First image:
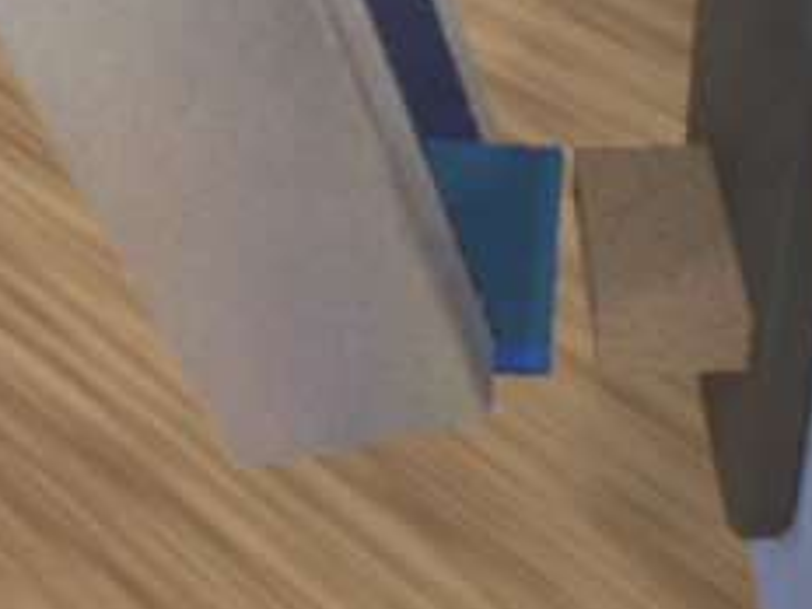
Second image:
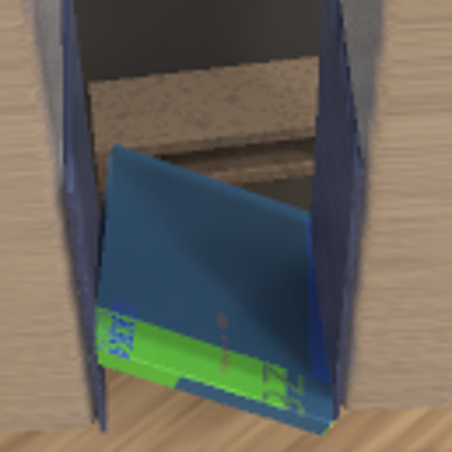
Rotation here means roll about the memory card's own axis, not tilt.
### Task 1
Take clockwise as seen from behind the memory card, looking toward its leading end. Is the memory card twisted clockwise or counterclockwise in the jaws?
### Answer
clockwise
